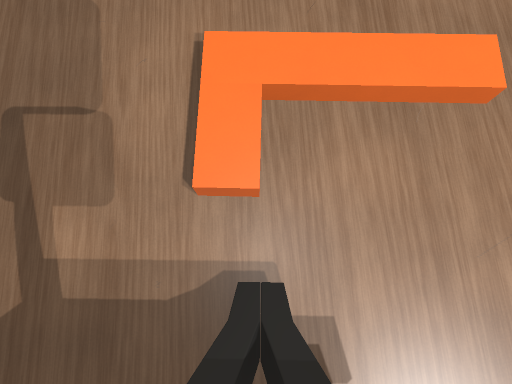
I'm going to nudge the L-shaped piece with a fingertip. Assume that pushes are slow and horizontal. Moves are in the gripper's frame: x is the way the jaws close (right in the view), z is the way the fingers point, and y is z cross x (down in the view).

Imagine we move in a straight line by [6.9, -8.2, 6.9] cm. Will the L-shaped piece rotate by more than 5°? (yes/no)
yes
